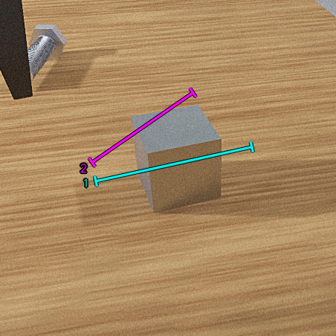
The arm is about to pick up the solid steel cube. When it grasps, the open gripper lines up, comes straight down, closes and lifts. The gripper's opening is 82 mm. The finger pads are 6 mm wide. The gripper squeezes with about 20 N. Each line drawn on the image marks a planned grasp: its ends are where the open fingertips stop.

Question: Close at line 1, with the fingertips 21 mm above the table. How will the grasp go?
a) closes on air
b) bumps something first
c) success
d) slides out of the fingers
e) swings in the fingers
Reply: c
